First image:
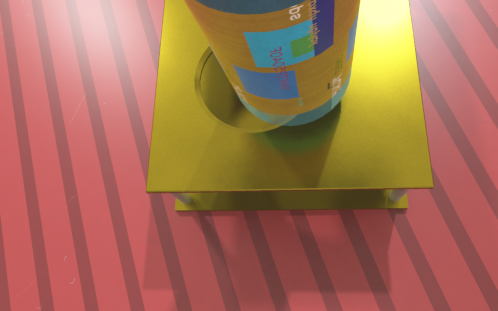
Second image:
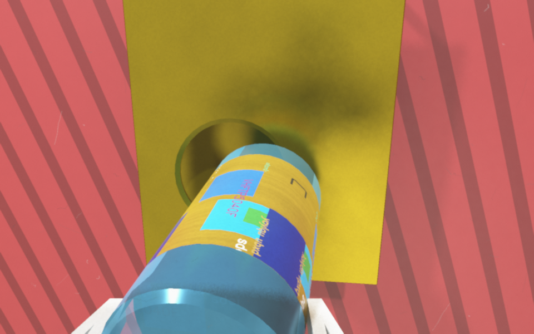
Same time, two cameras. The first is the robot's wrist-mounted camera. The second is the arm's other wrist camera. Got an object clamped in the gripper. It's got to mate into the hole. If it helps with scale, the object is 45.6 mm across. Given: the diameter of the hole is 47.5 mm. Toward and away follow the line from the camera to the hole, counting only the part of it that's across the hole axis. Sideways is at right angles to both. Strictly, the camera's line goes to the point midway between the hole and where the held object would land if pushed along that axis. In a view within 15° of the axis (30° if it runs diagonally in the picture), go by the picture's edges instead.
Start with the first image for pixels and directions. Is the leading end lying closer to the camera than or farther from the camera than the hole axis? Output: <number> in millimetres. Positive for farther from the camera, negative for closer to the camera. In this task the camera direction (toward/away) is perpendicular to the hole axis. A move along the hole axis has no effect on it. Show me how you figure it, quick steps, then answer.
The first image: leading end at [291, 72], hole at [253, 76]
The second image: leading end at [266, 193], hole at [232, 176]
Let g be the gap along the axis, d the offset away from the first image's camera, and s the offset to the right in the first image
s ≈ 15.2 mm
In the first image it looks -2.0 mm out along the axis: 0.51 g + 0.86 d - 0.07 s = -2.0
In the second image it looks -0.9 mm out along the axis: 0.37 g - 0.75 d - 0.55 s = -0.9
Solving: g = 8.2 mm, d = -5.9 mm
Answer: -5.9

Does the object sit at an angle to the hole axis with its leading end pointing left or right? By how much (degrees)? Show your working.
Leading end at [291, 72]
30 mm back along its center line: [283, 31]
If it were straight, that would be at [288, 24]
The difference has a component of 6.4 px left
At about 3.13 px/mm, that's 6.4 / 3.13 = 2.0 mm
Its tail end leans asin(2.0 / 30) = 4° that way, so its leading end points right
Answer: right, 4°

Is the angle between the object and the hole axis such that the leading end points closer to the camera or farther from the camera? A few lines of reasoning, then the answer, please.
If it were straight, the object would be seen about 30° from end-on
It's seen about 26° from end-on
Its tail end leans 30 - 26 = 4° closer to the camera, so its leading end points farther from the camera
Answer: farther

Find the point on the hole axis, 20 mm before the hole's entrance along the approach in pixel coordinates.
[247, 48]

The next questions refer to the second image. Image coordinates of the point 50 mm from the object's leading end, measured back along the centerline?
[238, 263]

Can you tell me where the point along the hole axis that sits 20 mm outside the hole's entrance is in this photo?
[222, 193]

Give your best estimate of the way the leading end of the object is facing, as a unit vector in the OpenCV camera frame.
[0.17, -0.38, 0.91]

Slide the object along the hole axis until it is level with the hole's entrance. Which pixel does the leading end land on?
[268, 186]

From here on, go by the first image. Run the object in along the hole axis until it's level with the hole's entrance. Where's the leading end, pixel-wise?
[291, 82]

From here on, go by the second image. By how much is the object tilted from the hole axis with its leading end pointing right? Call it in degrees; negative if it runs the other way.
1
